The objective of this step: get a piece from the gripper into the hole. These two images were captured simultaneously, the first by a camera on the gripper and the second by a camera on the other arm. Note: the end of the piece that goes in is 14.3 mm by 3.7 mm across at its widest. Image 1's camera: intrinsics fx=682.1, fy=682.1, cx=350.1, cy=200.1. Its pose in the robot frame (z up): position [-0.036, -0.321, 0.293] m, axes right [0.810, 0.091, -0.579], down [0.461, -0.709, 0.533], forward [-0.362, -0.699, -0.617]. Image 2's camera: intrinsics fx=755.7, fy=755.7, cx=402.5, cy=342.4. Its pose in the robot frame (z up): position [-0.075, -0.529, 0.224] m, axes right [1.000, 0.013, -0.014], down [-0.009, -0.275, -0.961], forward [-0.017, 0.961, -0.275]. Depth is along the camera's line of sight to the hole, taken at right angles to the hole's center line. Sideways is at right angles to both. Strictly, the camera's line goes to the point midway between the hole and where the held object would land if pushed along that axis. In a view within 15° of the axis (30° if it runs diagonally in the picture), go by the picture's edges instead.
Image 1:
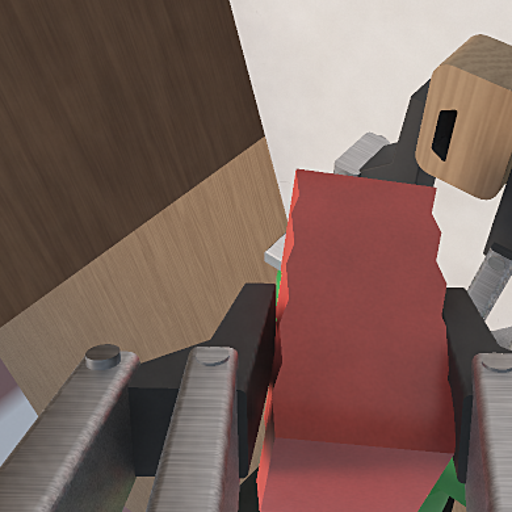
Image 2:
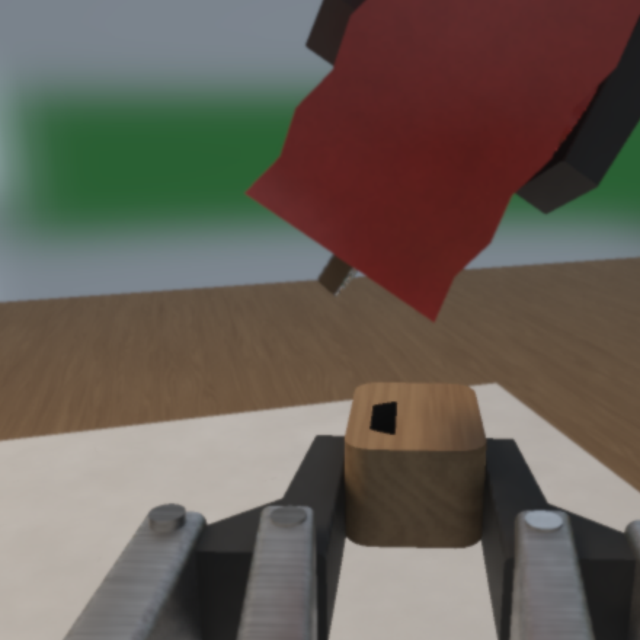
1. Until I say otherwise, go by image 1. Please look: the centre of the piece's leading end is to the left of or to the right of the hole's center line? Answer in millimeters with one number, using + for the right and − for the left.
-2.4

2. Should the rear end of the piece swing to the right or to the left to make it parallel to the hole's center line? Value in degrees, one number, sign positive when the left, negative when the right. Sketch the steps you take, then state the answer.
Leading end at (354, 208)
50 mm back along its center line: (350, 430)
If it were straight, that would be at (189, 373)
The difference has a component of 152.8 px to the right
At about 6.08 px/mm, that's 152.8 / 6.08 = 25.1 mm
Its rear end leans asin(25.1 / 50) = 30° that way, so its leading end points to the left
Answer: 30

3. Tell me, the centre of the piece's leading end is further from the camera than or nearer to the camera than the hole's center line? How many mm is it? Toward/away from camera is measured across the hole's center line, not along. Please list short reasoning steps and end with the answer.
Image 1: leading end at (354, 208), hole at (443, 133)
Image 2: leading end at (333, 281), hole at (383, 417)
Let g be the gap along the axis, d the offset away from image 1's camera, and s the offset to the right in image 1
s ≈ -2.4 mm
In image 1 it looks 24.4 mm out along the axis: 0.67 g + 0.75 d + 0.01 s = 24.4
In image 2 it looks 19.1 mm out along the axis: 0.93 g - 0.33 d - 0.17 s = 19.1
Solving: g = 24.0 mm, d = 11.1 mm
Answer: Further, 11.1 mm
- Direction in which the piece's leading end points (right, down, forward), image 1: [0.02, -0.71, 0.70]
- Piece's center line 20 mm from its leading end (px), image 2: (413, 160)
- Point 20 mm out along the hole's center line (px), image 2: (384, 295)
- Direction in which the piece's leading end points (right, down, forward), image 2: [-0.56, 0.79, 0.25]
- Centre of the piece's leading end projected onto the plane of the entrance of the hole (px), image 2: (335, 438)
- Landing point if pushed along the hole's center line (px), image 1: (410, 152)
